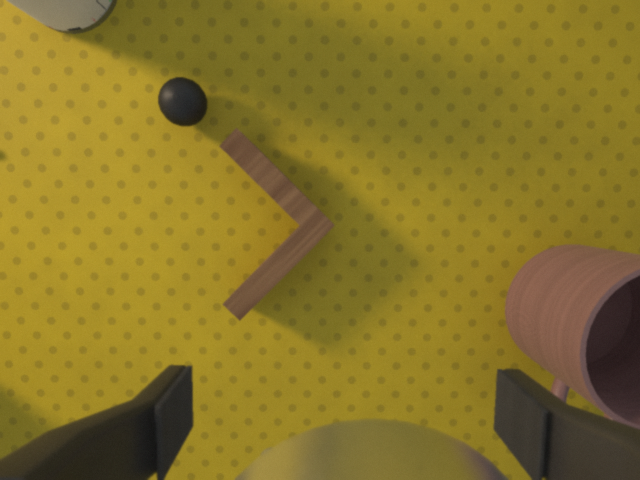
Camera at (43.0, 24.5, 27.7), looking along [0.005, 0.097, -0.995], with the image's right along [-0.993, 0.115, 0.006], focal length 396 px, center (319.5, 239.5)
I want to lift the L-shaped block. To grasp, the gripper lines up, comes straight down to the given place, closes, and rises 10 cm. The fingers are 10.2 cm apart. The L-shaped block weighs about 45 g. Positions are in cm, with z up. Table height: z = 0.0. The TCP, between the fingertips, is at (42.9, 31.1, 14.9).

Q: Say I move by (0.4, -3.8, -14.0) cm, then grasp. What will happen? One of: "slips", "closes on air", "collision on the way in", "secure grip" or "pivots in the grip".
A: secure grip
